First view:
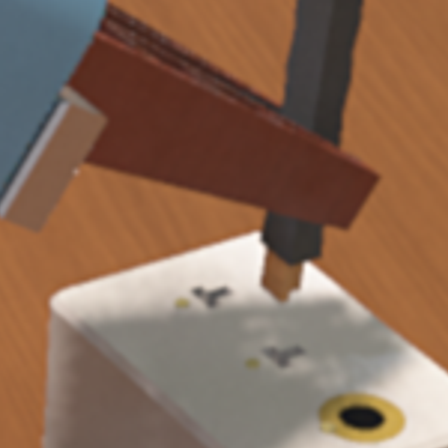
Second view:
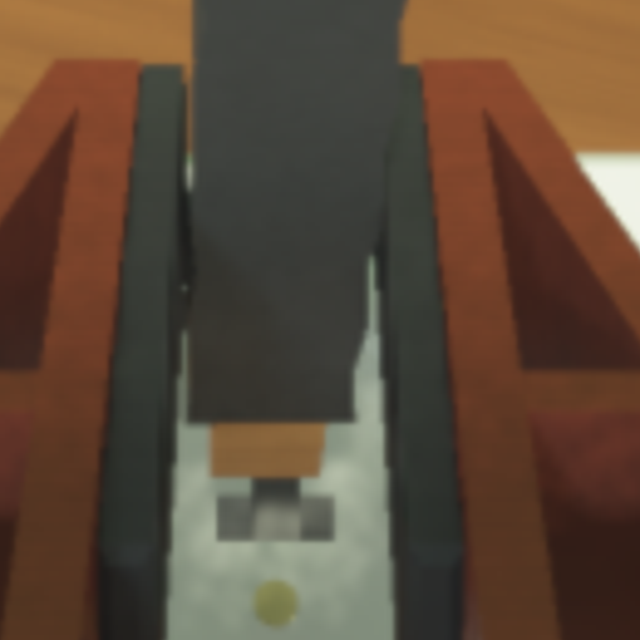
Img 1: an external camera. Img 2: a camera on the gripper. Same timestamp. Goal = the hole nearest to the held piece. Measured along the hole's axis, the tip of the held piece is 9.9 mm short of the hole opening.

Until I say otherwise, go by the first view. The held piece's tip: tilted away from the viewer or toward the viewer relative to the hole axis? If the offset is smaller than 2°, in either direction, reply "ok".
ok
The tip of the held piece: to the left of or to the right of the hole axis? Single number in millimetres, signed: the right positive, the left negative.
-1.2
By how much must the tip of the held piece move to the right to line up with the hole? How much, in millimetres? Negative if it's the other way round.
+1.2
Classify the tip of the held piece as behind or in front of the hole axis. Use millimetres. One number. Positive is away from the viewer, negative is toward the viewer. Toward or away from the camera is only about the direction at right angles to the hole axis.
-0.3
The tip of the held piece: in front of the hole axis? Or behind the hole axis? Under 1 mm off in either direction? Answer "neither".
neither
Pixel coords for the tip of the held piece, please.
(283, 290)
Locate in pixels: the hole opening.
(286, 354)
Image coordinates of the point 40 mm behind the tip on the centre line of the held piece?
(327, 19)
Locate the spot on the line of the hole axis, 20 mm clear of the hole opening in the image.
(299, 224)
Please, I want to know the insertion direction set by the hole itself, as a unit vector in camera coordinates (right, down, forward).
[-0.07, 0.85, 0.52]
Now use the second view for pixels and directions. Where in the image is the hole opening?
(276, 485)
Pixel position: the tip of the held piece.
(263, 427)
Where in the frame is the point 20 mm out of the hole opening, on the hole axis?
(276, 305)
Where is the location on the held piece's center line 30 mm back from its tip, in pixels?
(292, 65)
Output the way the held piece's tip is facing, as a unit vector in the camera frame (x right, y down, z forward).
[-0.04, 0.61, 0.79]
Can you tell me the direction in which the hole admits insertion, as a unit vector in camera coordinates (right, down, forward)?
[0.00, 0.57, 0.82]
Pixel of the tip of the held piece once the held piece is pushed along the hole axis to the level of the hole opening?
(263, 509)
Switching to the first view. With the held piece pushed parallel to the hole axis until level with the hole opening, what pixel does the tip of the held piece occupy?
(277, 354)
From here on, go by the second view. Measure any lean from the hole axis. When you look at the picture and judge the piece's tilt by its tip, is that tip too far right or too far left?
The tip is too far left.
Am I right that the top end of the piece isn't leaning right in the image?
No
